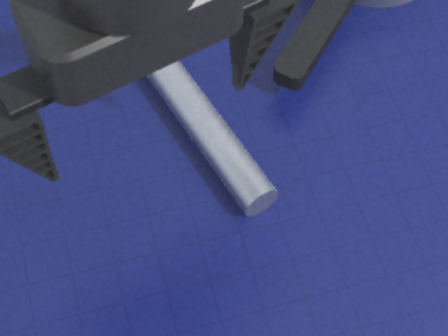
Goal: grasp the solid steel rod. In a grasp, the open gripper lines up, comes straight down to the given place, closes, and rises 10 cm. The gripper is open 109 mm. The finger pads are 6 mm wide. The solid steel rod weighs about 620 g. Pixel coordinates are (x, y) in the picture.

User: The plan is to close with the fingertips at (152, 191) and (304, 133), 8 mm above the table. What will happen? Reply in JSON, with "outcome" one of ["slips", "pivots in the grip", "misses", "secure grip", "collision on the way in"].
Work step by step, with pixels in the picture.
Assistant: Way in: clear.
The fingers overlap it by 17 mm from their tips.
Width at the pads: 25 mm
Once gripped, the pads press on it about 10° from head-on.
Weight: about 620 g
Center of mass: (195, 112), 43 mm horizontally from the middle of where it's gripped
That's more twist than the pads can resist.
Answer: {"outcome": "pivots in the grip"}
